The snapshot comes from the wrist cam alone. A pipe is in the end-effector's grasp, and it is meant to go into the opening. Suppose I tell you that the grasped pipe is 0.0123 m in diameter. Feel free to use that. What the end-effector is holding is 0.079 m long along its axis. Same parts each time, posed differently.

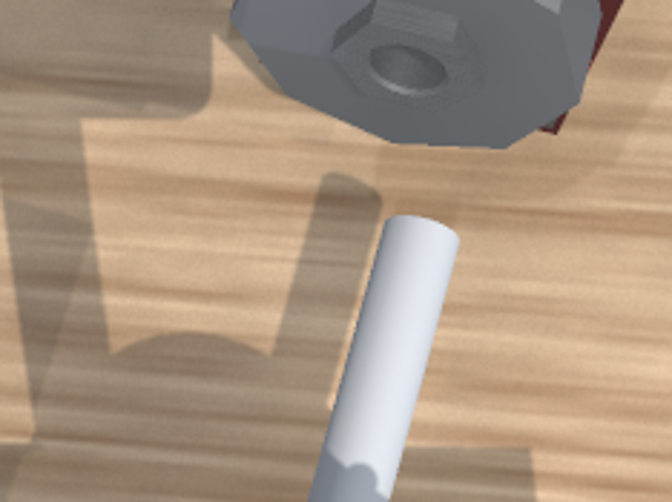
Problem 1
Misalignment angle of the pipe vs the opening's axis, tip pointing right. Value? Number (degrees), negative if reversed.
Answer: 1
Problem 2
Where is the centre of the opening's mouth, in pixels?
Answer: (406, 71)

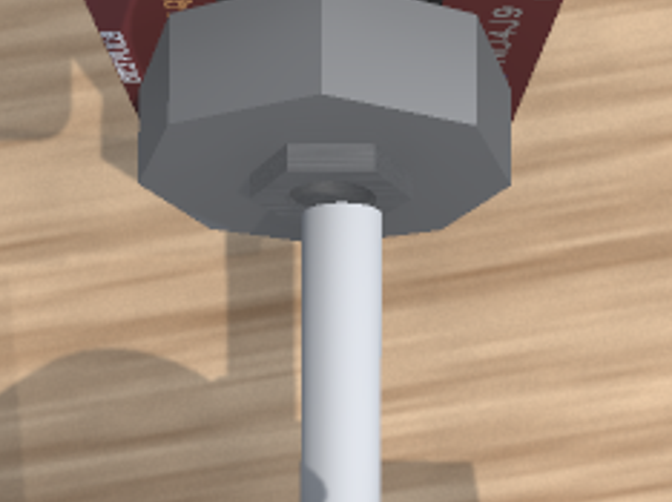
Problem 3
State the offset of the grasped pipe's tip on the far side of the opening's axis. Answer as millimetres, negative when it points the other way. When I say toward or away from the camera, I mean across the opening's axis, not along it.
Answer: 0.0
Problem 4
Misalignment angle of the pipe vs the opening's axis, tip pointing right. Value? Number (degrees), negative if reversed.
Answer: 0
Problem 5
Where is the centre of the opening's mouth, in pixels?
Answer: (331, 199)

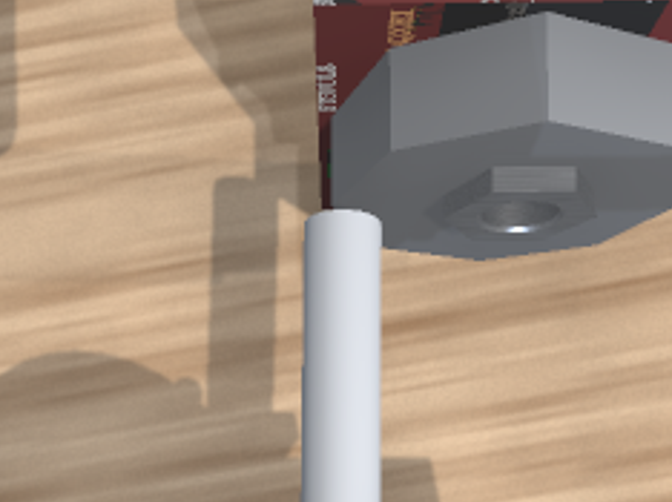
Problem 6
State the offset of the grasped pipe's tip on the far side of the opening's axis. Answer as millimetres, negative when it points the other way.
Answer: -6.9
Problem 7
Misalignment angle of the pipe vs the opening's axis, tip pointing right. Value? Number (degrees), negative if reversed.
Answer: 1
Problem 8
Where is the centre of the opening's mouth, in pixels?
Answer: (520, 217)

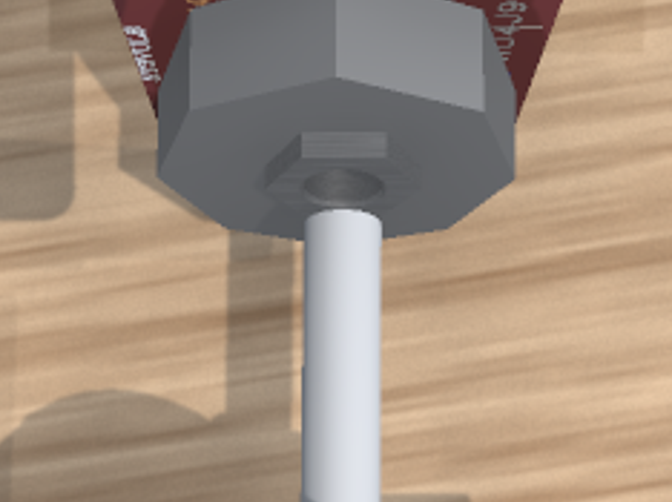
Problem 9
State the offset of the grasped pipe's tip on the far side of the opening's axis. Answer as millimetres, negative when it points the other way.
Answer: 0.0
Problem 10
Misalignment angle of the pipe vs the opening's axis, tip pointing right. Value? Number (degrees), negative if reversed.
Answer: 0
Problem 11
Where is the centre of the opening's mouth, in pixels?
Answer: (342, 189)

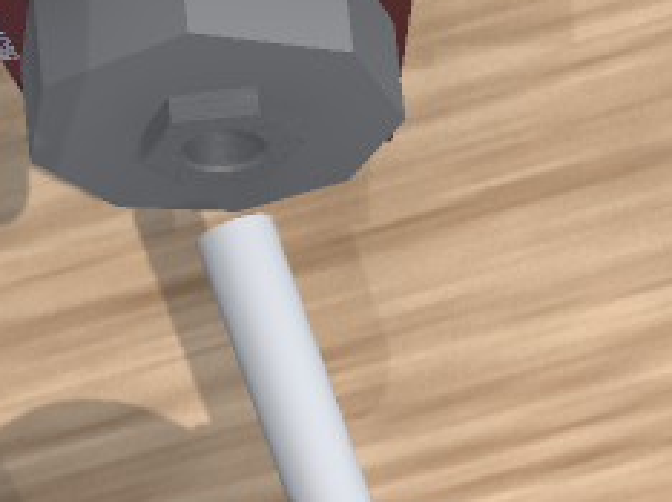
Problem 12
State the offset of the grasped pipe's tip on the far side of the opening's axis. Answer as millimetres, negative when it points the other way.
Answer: 1.5
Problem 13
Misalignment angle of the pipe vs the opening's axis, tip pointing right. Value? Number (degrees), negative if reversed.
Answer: -14
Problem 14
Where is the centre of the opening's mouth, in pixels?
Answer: (224, 152)

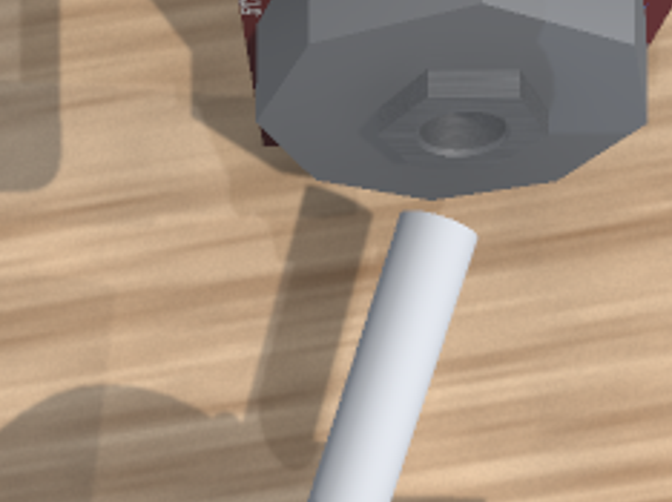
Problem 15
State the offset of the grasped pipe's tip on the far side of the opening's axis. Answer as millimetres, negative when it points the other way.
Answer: 4.5
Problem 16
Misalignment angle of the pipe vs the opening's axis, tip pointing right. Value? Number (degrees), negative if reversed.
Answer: 18
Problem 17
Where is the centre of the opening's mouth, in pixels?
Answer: (462, 135)
